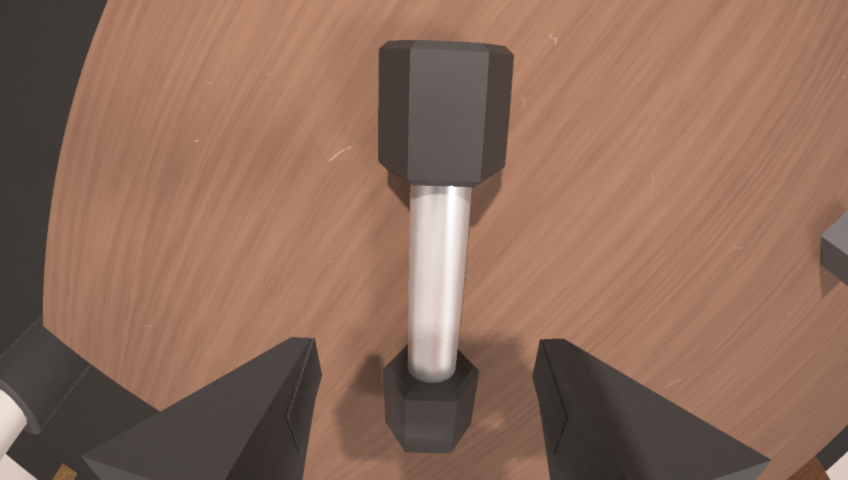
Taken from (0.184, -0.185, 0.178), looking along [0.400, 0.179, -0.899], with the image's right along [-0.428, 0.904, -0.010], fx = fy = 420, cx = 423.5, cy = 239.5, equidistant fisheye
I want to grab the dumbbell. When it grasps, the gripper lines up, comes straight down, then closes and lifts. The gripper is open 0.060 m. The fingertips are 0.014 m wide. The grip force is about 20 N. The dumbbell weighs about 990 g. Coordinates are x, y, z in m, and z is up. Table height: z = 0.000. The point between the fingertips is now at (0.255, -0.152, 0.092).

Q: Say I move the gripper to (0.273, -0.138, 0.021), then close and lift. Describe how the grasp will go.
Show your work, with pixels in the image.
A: Open fingertips: (370, 288) and (504, 288)
Their height above the table: 0.021 m
Way in: clear.
The fingers overlap it by 0.013 m from their tips.
Width at the pads: 0.024 m
Once gripped, the pads press on it head-on.
Weight: about 990 g
Center of mass: (436, 282), 0.004 m horizontally from the middle of where it's gripped
The pads can hold that.
Answer: It's held firmly, and lifts cleanly.

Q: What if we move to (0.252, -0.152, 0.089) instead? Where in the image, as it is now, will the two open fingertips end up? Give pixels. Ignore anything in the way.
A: (323, 344) and (538, 345)

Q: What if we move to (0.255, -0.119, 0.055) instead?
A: (427, 320) and (585, 317)

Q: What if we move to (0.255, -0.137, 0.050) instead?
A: (383, 294) and (545, 293)

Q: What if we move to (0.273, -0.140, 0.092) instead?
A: (337, 409) and (532, 409)
